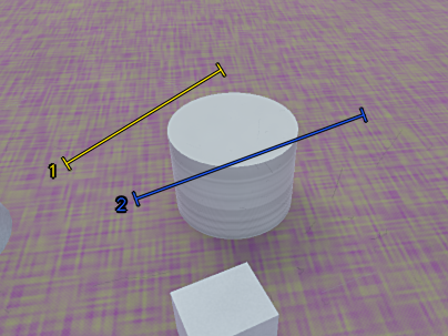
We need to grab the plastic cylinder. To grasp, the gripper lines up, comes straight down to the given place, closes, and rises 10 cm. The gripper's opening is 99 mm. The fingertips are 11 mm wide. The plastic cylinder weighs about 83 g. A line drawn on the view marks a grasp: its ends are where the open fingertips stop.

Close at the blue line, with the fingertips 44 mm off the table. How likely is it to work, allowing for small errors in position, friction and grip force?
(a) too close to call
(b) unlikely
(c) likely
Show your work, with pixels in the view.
Open fingertips: (135, 198) and (363, 114)
Way in: clear.
Between the pads: nothing. They close 3 mm short of it.
Answer: b
